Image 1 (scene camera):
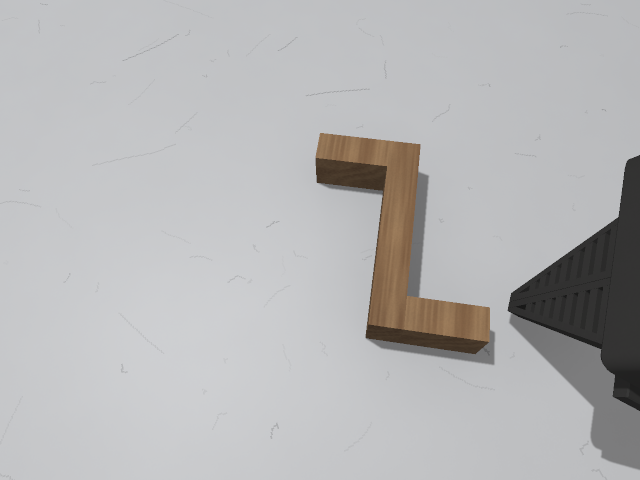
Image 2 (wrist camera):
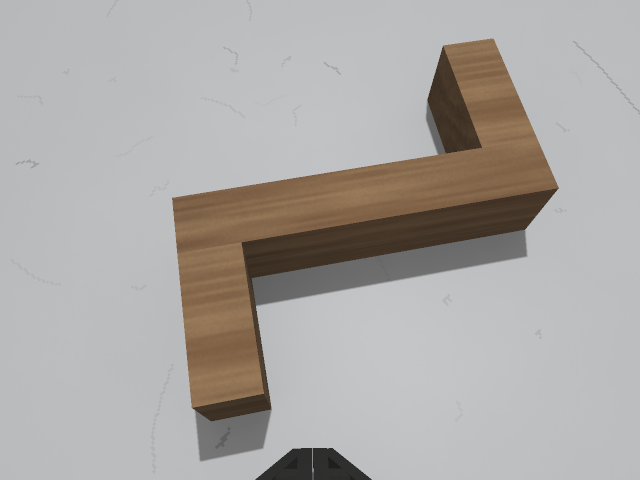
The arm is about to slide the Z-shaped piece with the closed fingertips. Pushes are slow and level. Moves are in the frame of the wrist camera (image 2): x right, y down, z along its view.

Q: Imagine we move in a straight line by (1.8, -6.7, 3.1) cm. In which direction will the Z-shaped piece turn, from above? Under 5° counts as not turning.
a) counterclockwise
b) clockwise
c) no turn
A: c
